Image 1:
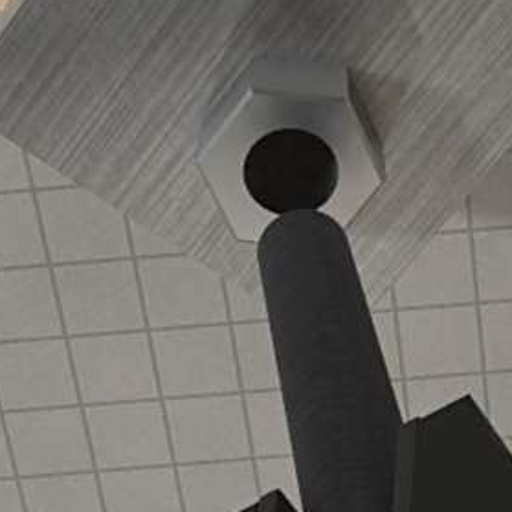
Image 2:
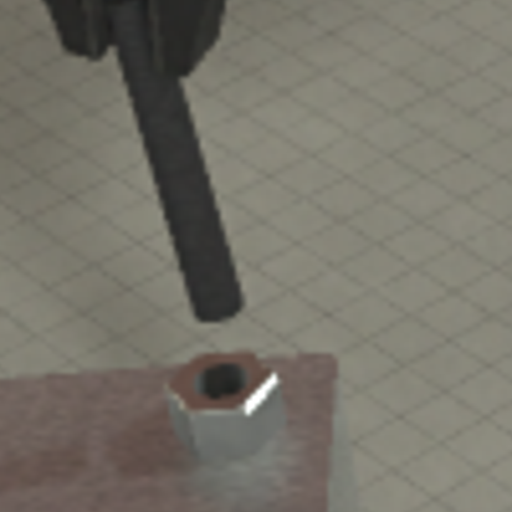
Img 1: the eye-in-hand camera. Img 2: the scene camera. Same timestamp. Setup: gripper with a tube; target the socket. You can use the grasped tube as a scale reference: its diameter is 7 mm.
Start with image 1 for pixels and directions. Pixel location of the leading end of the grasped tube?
[303, 252]
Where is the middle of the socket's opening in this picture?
[291, 172]
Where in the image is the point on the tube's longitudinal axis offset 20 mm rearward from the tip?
[330, 366]
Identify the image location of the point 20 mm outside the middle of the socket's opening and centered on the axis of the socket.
[287, 280]
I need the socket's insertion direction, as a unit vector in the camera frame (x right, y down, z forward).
[-0.09, -0.43, 0.90]
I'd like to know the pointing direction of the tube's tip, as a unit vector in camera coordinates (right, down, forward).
[-0.18, -0.39, 0.90]
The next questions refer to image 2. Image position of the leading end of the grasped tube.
[219, 308]
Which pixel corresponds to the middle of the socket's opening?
[221, 380]
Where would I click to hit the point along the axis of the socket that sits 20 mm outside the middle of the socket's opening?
[197, 259]
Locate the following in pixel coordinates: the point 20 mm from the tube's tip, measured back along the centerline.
[181, 180]
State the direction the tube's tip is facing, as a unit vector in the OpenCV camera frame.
[0.23, 0.79, 0.57]
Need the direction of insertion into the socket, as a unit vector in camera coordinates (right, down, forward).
[0.14, 0.77, 0.62]
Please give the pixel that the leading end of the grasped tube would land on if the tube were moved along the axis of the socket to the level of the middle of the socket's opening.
[231, 370]
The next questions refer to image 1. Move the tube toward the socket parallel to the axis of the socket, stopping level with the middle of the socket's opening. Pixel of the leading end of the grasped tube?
[304, 198]
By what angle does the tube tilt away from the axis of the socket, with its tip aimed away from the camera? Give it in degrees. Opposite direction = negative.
3
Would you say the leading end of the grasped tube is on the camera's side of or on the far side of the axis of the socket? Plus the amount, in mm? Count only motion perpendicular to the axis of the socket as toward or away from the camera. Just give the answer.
2.2 mm to the far side
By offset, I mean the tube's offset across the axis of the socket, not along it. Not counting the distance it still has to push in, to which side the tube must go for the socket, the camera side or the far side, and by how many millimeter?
To the camera side, 2.2 mm.
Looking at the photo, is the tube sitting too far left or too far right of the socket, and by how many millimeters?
Too far right, 1.1 mm
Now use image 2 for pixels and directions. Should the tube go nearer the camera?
Yes
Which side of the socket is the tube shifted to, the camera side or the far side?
The far side, 1.9 mm.
